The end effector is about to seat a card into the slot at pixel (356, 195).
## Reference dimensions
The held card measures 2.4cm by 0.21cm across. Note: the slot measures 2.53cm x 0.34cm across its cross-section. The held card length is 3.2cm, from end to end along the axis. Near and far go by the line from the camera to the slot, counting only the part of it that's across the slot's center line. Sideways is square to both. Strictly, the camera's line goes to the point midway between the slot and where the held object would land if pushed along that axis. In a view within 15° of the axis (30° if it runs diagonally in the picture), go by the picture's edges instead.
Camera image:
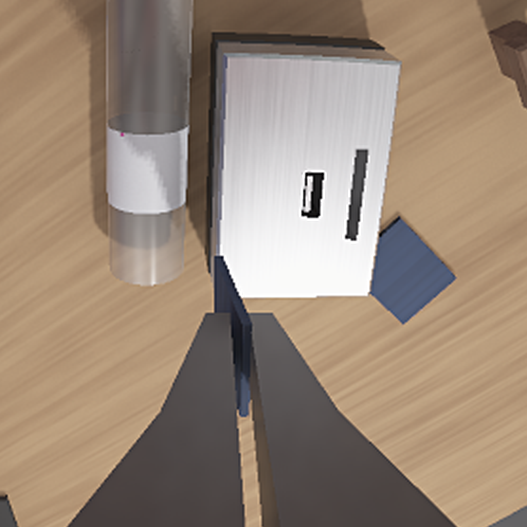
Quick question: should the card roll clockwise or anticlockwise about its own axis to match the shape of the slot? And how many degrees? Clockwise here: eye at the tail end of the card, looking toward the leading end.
2 degrees clockwise

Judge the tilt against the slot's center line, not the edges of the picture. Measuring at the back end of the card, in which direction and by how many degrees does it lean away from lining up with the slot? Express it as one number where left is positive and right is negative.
-5°

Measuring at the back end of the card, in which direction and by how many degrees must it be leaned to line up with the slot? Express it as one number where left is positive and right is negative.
+5°

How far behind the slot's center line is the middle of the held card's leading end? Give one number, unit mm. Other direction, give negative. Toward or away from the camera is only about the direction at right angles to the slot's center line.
6.7

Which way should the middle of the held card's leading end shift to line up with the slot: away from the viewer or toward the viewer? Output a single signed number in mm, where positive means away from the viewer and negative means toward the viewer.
-6.7

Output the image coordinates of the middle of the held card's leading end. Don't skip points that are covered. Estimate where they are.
(218, 298)

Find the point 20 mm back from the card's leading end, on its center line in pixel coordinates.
(234, 342)

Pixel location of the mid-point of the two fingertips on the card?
(238, 336)

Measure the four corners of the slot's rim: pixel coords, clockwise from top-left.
(355, 148), (368, 149), (357, 240), (344, 240)

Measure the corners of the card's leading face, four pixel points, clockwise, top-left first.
(214, 255), (222, 254), (222, 338), (214, 339)

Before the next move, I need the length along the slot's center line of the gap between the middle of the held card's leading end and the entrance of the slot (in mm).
11.0

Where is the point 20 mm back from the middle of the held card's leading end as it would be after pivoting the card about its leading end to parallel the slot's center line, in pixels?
(226, 344)

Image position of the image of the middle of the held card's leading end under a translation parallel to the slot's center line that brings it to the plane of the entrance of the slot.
(214, 277)
